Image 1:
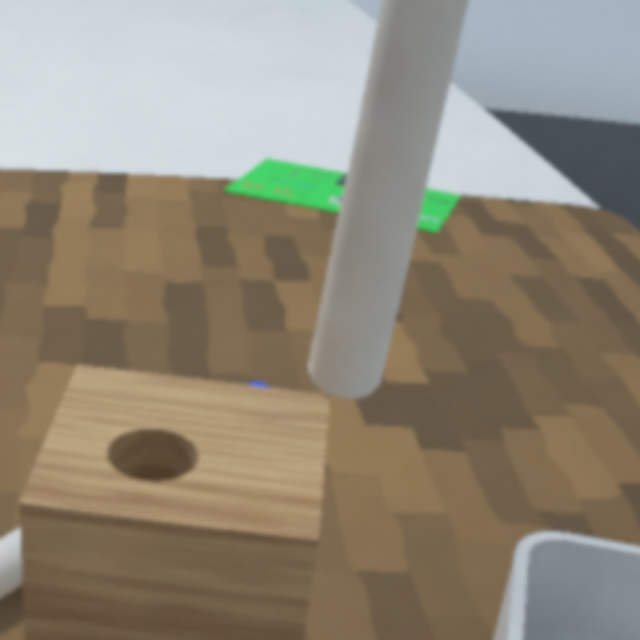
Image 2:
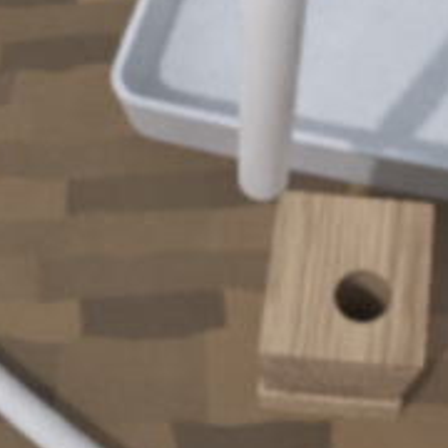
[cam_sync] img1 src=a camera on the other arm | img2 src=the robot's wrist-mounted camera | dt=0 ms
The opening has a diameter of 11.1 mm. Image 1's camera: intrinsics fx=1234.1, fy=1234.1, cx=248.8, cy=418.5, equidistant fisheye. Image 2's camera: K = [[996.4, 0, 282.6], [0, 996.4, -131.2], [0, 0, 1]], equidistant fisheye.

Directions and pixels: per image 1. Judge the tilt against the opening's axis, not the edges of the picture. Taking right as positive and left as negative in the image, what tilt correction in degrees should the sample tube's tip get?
3.7°
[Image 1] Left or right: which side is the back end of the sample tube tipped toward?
Right
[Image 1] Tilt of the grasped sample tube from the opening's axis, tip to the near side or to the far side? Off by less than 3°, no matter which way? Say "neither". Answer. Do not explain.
neither
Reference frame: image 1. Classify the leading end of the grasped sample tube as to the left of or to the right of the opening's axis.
Right
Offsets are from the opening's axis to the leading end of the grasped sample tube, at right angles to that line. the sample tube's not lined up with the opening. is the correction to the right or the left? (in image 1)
to the left
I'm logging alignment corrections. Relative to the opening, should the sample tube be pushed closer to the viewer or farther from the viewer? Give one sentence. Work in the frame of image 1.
It should be pushed closer to the viewer.
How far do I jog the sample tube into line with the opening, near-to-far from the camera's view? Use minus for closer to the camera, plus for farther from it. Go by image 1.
-21.2 mm
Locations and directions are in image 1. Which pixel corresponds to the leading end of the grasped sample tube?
(343, 379)
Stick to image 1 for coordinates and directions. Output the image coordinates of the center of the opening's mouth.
(152, 454)
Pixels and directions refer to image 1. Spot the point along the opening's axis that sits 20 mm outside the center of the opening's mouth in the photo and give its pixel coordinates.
(159, 306)
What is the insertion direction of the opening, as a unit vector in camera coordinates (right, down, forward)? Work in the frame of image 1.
[-0.08, 0.84, 0.54]
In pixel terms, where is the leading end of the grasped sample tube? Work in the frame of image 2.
(262, 179)
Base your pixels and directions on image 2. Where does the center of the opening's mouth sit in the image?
(362, 296)
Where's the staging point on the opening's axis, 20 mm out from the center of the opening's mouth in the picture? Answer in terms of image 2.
(370, 268)
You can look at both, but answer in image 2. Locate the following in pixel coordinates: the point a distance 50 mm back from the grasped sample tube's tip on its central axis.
(270, 51)
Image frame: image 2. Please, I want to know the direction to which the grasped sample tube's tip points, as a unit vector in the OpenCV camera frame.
[-0.04, 0.67, 0.74]
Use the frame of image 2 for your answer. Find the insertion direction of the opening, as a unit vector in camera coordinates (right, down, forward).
[0.00, 0.63, 0.78]
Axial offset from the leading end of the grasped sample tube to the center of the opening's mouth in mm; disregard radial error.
0.5 mm
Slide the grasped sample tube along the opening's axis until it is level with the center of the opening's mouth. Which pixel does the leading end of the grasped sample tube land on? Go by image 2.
(262, 180)
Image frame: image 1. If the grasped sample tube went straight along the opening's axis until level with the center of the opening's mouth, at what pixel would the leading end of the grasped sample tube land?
(342, 382)
